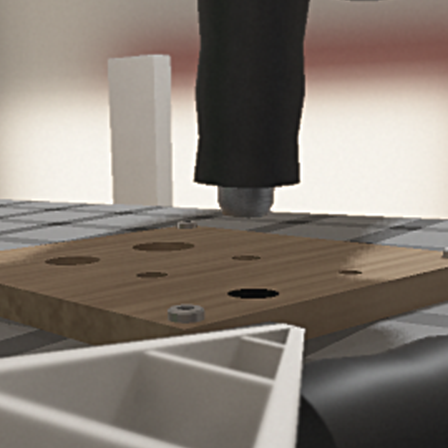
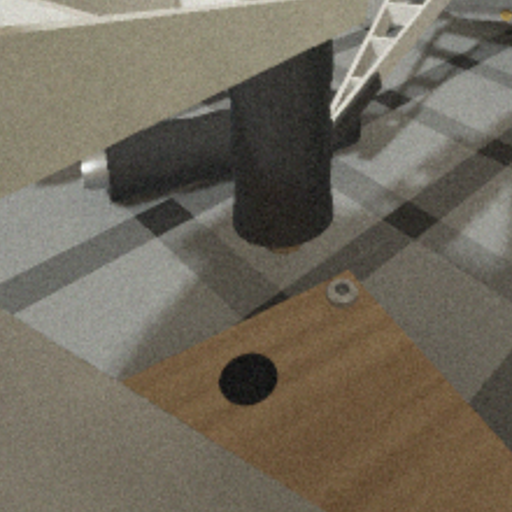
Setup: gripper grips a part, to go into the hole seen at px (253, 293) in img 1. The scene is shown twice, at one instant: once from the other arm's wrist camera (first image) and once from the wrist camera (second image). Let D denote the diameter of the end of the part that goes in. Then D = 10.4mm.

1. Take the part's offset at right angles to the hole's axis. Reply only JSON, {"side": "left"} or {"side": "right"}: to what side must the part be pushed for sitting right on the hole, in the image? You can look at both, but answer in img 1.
{"side": "right"}
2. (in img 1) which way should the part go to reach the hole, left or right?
right
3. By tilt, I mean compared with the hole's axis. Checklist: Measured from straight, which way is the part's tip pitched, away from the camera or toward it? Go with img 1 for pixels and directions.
The tip is pitched 2° away from the camera.
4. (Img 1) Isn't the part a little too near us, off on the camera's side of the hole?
Yes
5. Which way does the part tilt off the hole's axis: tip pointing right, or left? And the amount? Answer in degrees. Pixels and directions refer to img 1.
2 degrees left
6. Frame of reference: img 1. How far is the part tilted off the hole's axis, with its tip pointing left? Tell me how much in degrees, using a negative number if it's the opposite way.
2
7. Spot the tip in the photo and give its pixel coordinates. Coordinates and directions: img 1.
(245, 214)
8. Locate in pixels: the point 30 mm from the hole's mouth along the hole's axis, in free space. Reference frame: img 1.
(252, 145)
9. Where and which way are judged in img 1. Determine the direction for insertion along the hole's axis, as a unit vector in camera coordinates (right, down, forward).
[0.04, 0.98, 0.19]
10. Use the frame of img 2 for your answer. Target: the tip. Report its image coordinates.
(284, 240)
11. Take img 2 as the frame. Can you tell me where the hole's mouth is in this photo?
(248, 378)
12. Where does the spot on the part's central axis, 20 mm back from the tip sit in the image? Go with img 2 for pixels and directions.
(282, 150)
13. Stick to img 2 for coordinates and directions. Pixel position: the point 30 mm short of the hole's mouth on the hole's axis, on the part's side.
(246, 245)
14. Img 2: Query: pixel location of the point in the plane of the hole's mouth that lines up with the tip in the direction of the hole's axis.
(283, 312)
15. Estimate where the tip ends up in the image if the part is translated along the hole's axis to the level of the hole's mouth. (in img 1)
(245, 310)
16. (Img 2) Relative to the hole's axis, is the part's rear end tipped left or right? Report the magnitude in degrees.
1 degree left
